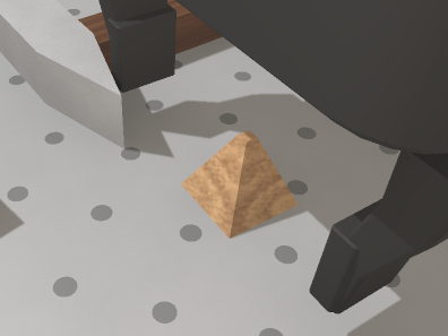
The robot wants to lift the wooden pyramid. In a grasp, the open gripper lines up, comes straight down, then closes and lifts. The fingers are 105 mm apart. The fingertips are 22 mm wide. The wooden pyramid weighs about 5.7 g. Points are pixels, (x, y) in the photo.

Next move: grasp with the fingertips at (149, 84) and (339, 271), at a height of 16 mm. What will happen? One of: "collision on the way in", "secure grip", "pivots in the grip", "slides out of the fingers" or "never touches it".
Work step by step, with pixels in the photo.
Way in: clear.
The fingers overlap it by 11 mm from their tips.
Width at the pads: 14 mm
Once gripped, the pads press on it about 25° from head-on.
Weight: about 5.7 g
Center of mass: (240, 178), 1 mm horizontally from the middle of where it's gripped
The pads can hold that.
Answer: secure grip
